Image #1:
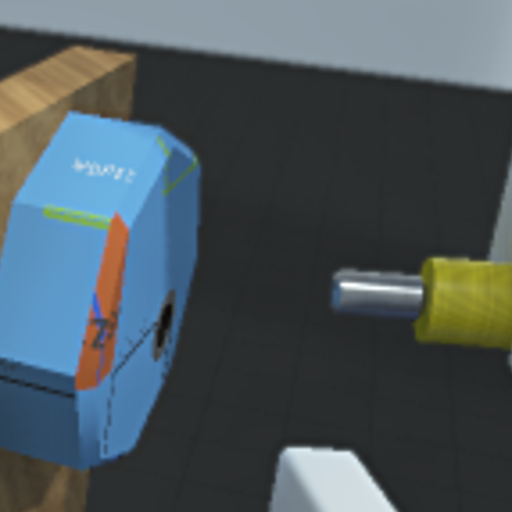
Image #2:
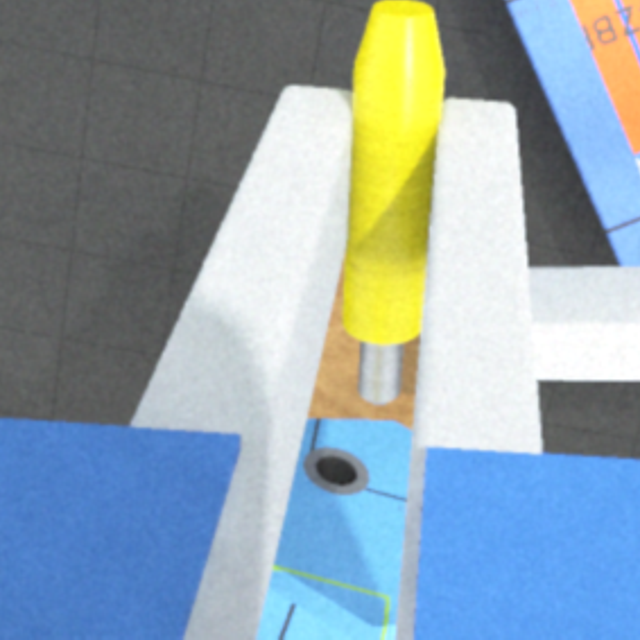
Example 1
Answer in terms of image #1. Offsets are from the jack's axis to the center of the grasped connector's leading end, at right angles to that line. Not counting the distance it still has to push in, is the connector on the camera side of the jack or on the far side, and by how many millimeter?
On the camera side, 4 mm.
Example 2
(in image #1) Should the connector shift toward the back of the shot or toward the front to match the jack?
Toward the back
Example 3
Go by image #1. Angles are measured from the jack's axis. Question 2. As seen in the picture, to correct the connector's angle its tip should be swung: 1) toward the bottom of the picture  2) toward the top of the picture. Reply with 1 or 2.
2
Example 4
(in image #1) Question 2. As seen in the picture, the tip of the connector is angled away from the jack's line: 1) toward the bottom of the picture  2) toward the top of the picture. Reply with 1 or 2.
1
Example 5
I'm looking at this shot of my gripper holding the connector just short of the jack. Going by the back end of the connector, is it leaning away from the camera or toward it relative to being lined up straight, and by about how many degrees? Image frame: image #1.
Away from the camera, 13°
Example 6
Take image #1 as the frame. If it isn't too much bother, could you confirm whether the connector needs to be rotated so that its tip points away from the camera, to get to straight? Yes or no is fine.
Yes
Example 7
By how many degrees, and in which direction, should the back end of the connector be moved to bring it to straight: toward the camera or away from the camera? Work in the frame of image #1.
13°, toward the camera
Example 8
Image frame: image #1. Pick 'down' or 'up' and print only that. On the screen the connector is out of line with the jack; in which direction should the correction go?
down
